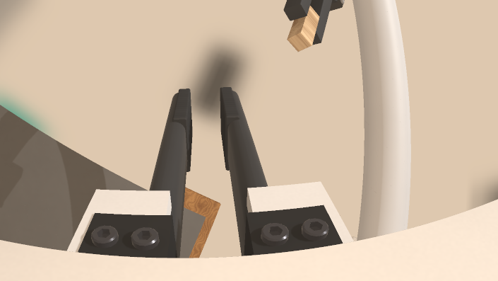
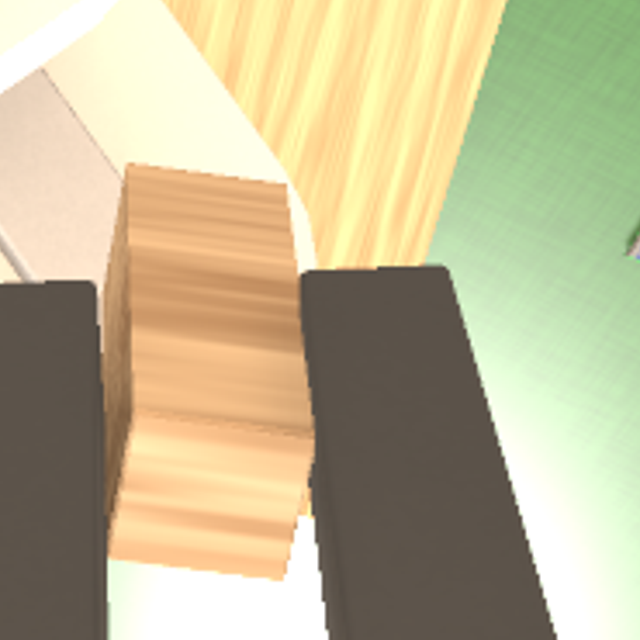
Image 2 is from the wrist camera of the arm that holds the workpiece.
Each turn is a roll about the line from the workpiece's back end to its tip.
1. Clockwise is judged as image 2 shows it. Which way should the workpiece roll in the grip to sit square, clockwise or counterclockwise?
counterclockwise
